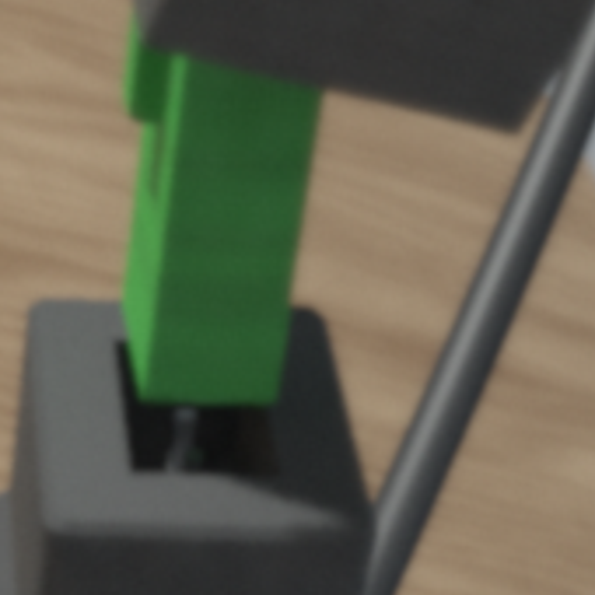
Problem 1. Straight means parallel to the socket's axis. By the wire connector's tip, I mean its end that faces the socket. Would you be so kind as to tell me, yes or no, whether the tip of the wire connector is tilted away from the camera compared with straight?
No
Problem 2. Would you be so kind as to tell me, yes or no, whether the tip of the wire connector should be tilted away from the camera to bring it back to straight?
Yes
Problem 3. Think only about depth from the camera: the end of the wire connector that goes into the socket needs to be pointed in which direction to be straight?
Away from the camera
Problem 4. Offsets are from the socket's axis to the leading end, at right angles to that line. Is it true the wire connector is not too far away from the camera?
No
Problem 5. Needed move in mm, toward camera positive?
1.5 mm
